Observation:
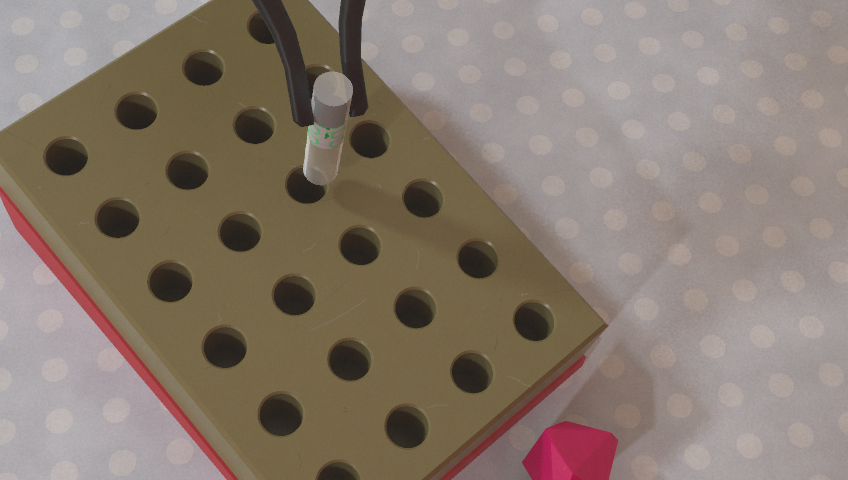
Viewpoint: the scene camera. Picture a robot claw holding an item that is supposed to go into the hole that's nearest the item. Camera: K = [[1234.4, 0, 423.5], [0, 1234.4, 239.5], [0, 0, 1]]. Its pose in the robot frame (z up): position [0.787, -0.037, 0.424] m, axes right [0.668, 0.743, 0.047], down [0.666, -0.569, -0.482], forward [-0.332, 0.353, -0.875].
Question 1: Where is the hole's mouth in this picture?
[307, 184]
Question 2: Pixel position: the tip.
[320, 170]
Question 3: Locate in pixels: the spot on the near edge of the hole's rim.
[304, 202]
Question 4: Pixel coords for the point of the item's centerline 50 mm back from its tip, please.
[331, 99]
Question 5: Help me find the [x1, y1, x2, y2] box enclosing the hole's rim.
[286, 166, 327, 202]
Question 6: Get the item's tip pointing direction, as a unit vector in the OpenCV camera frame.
[-0.14, 0.38, 0.91]
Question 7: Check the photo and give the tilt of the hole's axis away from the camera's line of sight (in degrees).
25.3°
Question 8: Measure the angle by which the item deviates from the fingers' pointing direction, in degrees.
55.7°
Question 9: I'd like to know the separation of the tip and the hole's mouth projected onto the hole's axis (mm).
9 mm
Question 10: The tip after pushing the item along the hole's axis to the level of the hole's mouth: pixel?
[318, 181]
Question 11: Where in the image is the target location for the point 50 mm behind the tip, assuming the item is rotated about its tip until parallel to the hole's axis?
[331, 98]
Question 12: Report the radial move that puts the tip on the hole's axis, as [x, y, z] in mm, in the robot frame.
[-1.6, -3.9, 0.2]
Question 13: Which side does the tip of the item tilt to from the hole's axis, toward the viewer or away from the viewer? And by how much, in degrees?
0.0°
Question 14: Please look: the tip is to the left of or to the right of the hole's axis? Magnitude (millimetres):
right, 4 mm
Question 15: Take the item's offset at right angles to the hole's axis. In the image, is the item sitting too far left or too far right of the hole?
Right
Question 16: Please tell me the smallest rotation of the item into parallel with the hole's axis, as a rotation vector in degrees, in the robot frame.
[0, 0, 0]
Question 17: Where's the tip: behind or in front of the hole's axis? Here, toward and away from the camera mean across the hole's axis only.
behind
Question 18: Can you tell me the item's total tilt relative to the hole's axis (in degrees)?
0.2°
